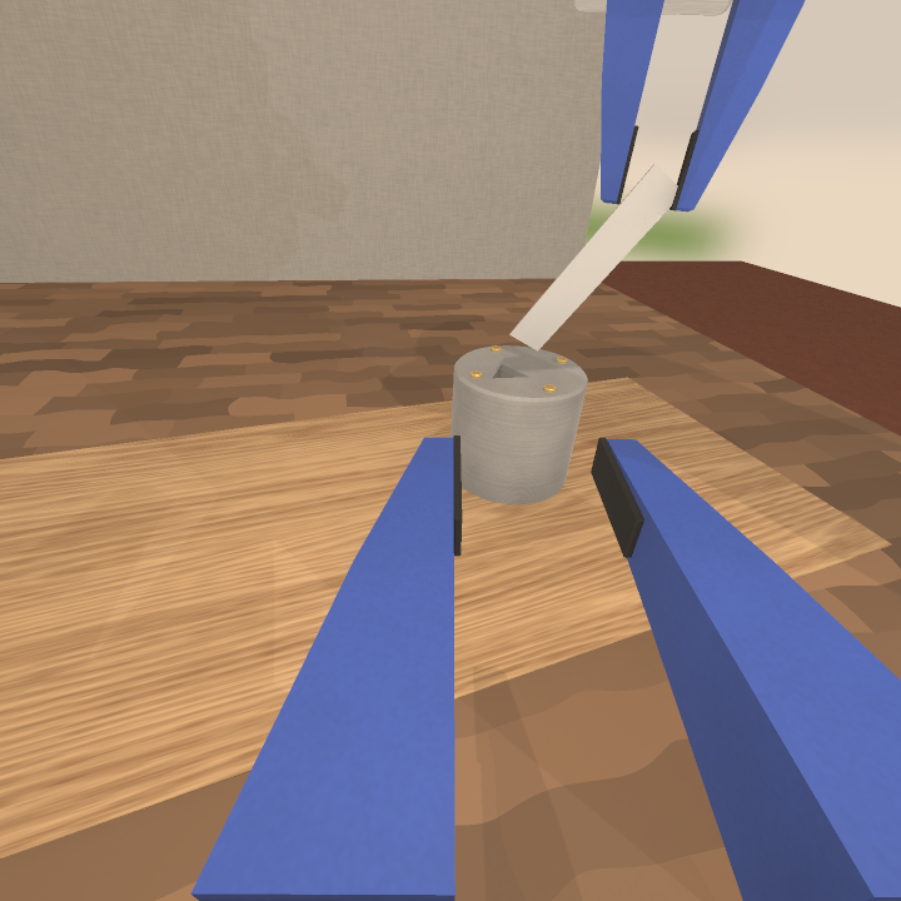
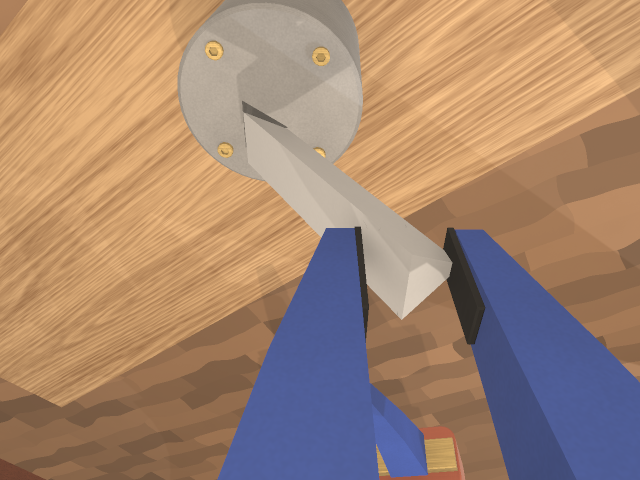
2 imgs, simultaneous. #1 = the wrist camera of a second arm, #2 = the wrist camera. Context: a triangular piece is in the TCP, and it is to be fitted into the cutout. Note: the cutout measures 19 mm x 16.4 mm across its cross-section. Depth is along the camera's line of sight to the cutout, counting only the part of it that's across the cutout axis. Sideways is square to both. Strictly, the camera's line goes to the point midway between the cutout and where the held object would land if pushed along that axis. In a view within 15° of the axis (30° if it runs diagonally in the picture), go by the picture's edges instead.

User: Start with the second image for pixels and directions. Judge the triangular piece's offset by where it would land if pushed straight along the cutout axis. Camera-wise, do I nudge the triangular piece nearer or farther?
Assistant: farther

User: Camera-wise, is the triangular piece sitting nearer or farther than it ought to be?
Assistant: nearer

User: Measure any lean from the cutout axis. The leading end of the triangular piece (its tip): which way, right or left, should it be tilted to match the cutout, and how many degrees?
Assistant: Right, 29°

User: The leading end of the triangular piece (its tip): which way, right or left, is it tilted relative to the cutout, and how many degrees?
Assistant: Left, 29°

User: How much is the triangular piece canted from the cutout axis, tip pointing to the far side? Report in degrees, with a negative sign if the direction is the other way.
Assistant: +15

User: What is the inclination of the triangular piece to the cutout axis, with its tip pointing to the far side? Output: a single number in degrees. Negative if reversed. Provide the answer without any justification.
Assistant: +15

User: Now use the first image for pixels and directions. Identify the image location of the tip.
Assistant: (521, 336)

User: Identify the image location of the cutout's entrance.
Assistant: (507, 373)

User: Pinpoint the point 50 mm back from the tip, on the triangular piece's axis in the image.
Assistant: (598, 248)

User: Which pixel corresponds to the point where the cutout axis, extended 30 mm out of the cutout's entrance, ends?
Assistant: (515, 312)

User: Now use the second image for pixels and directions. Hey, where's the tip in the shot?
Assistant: (260, 135)

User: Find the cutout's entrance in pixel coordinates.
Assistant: (258, 125)

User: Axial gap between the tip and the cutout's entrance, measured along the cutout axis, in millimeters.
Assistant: 17.4 mm

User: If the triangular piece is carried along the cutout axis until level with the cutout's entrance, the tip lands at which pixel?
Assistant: (267, 113)

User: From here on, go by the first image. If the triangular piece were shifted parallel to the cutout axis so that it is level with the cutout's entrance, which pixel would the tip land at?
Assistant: (517, 370)
